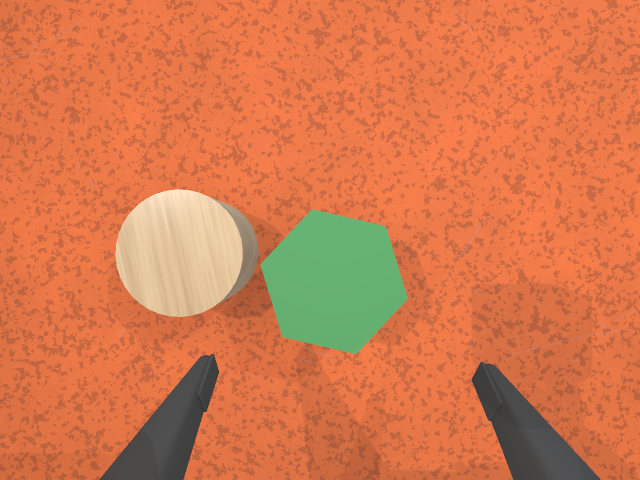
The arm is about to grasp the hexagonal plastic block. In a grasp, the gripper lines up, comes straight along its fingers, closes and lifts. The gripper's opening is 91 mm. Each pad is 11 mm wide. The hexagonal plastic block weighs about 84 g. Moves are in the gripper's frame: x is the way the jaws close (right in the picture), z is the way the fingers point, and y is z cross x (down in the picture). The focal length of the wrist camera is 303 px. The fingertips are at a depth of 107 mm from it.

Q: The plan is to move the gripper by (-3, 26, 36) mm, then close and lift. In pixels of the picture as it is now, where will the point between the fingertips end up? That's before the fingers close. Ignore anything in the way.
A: (332, 331)

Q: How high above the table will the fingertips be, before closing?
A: 8 mm

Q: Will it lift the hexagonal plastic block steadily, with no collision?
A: No.
